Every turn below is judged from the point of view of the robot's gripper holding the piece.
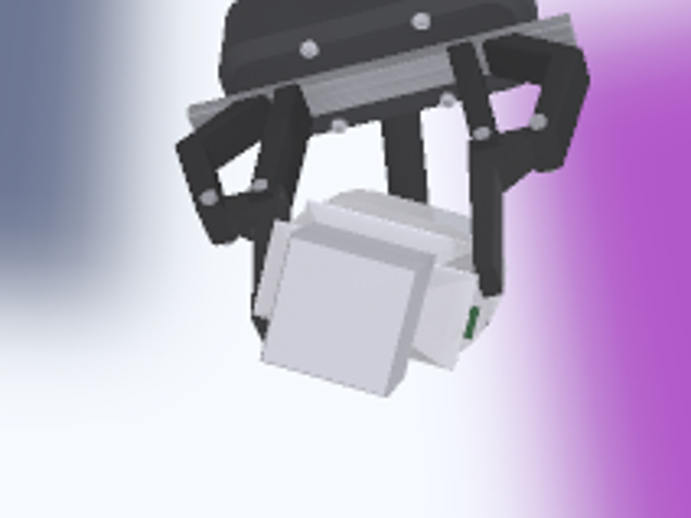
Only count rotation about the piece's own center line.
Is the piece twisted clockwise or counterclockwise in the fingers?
Counterclockwise
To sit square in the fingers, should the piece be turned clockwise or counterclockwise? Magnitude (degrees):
28 degrees clockwise
